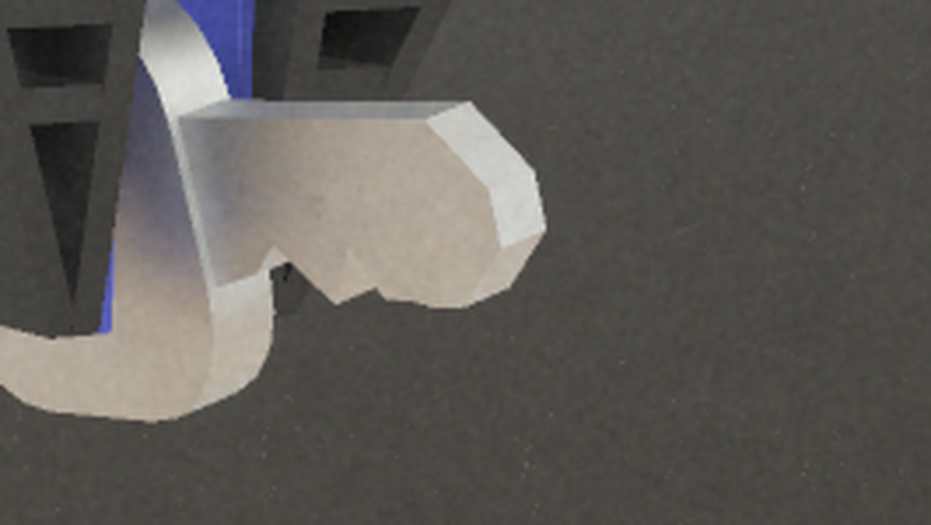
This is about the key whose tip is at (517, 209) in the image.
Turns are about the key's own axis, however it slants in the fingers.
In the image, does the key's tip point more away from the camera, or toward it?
toward
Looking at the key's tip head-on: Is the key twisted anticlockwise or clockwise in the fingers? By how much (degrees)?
anticlockwise, 13°
